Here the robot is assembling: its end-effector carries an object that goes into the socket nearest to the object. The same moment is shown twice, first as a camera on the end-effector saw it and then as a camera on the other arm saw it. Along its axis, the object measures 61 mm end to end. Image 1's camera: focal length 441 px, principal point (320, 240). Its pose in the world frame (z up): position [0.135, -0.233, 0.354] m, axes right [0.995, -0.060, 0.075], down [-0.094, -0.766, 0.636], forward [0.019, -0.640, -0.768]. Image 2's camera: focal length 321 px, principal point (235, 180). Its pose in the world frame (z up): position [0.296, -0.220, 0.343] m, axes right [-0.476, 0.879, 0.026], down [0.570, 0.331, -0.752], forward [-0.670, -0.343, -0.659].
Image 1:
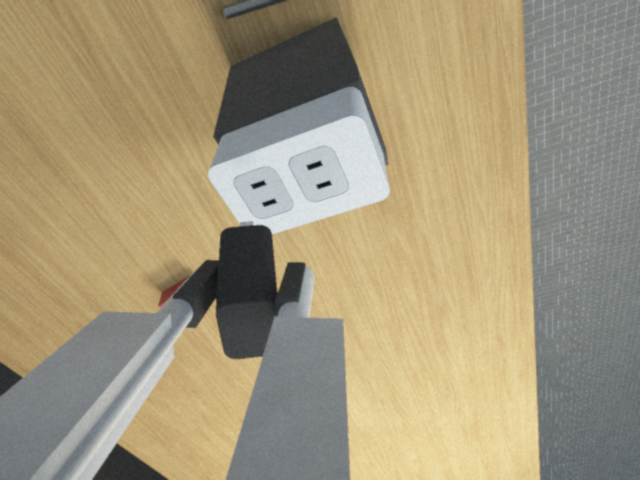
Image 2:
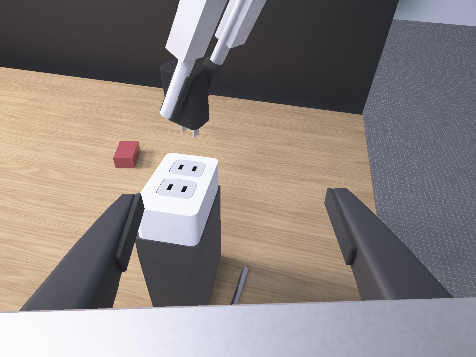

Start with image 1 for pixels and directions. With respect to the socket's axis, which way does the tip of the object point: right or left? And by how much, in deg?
8 degrees left
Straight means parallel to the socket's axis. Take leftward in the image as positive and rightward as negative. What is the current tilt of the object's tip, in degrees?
8°
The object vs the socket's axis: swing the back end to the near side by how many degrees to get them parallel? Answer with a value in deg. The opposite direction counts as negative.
-6
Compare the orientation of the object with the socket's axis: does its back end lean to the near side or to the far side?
near side
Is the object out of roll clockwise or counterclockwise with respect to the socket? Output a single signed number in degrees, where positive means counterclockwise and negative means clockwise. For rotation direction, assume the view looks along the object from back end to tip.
-22
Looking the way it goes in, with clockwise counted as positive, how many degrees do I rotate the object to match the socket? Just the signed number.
-22
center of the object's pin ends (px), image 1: (248, 233)
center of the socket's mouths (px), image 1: (264, 193)
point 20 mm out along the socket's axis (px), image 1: (259, 217)
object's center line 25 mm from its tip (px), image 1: (249, 267)
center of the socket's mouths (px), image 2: (187, 167)
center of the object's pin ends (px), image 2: (190, 133)
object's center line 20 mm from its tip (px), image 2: (188, 114)
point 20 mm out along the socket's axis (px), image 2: (186, 148)
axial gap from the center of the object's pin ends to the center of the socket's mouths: 33.9 mm
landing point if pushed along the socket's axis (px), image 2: (191, 166)
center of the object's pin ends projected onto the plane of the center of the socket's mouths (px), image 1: (257, 191)
